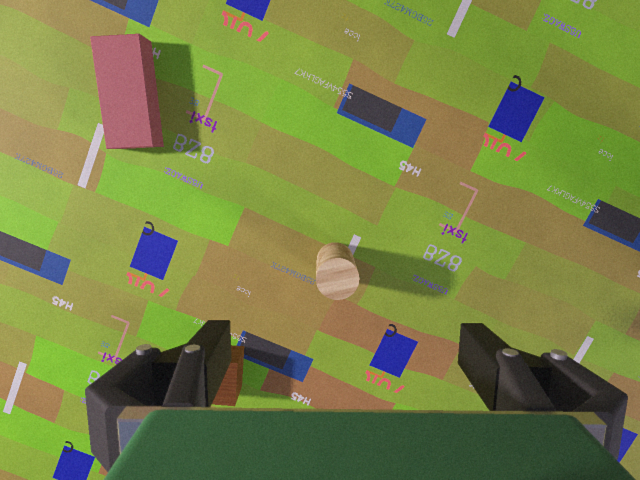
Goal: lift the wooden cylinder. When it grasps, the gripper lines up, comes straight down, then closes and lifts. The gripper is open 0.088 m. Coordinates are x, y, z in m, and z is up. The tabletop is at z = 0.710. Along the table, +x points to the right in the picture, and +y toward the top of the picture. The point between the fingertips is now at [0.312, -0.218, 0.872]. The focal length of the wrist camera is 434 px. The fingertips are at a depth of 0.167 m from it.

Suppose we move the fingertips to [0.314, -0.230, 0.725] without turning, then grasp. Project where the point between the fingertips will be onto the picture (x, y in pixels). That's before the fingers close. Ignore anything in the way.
[336, 272]

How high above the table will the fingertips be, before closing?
0.015 m

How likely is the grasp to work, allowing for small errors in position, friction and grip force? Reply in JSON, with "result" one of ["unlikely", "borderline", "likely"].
{"result": "likely"}
